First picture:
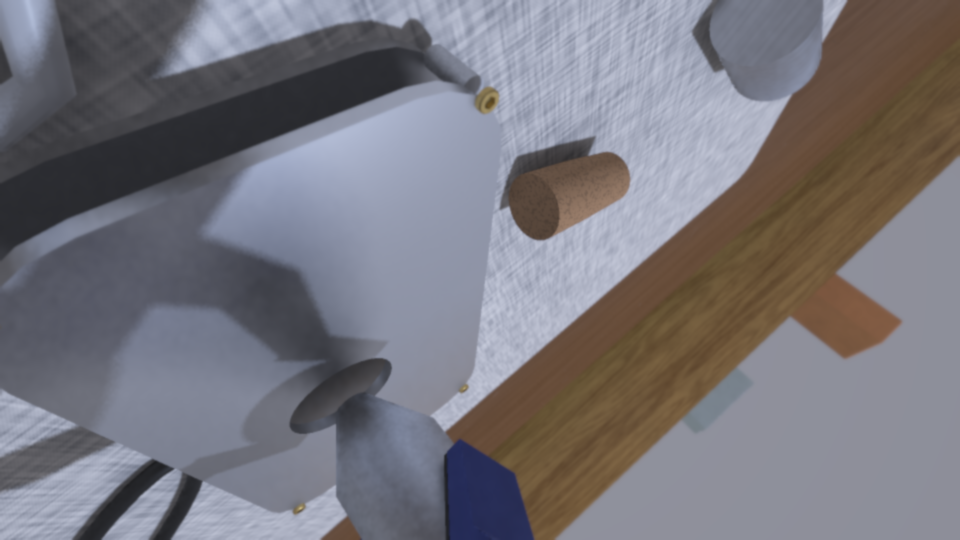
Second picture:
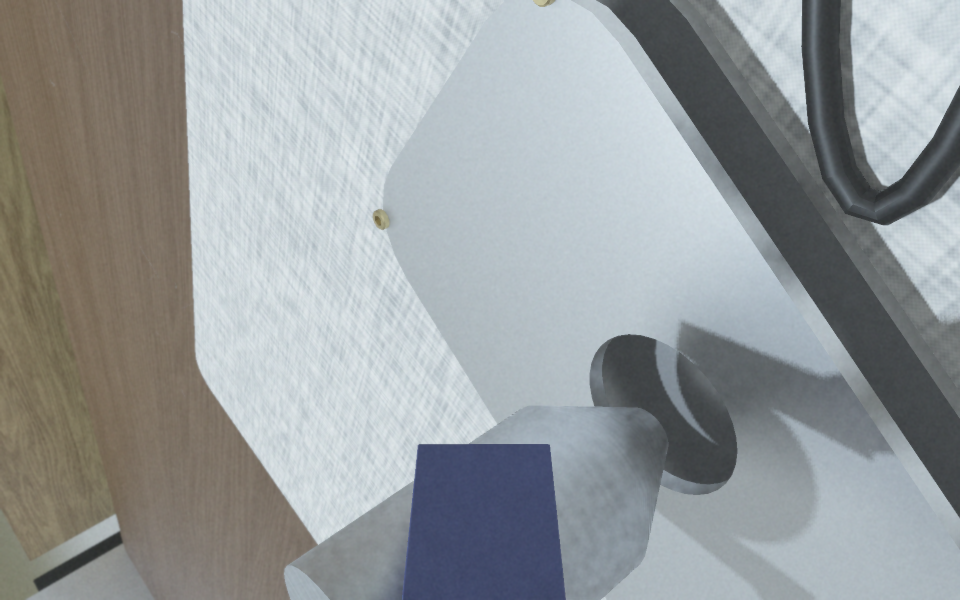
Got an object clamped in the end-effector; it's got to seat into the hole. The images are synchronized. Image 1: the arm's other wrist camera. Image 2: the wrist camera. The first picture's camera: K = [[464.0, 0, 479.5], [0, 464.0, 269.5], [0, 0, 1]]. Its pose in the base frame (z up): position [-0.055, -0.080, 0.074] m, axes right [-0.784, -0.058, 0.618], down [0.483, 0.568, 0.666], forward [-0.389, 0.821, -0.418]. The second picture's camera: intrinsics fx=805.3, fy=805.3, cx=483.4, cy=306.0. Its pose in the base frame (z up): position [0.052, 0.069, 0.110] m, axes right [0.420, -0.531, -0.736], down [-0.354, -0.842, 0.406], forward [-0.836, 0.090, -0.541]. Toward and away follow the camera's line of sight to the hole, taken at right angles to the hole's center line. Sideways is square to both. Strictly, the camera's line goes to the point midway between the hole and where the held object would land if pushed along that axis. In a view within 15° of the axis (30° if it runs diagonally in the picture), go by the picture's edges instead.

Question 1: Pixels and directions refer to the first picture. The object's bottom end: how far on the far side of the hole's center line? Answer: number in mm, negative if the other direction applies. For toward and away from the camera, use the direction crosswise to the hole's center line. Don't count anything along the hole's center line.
-1.0

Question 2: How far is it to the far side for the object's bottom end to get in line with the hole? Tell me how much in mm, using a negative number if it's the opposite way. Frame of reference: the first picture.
1.0

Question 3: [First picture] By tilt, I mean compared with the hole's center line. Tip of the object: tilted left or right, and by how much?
Left by 2°

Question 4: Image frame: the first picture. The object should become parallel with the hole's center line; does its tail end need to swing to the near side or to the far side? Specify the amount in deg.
0°
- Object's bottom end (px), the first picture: [351, 404]
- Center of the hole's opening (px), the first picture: [344, 396]
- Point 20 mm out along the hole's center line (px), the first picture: [381, 455]
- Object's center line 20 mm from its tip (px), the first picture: [392, 463]
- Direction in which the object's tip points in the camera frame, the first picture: [-0.65, -0.65, 0.41]
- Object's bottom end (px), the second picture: [645, 431]
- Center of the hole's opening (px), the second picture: [657, 415]
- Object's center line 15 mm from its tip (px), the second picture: [586, 478]
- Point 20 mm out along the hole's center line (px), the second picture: [580, 475]
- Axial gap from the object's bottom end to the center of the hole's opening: 3.7 mm
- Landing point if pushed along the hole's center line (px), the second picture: [659, 421]
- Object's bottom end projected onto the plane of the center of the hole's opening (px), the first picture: [344, 394]
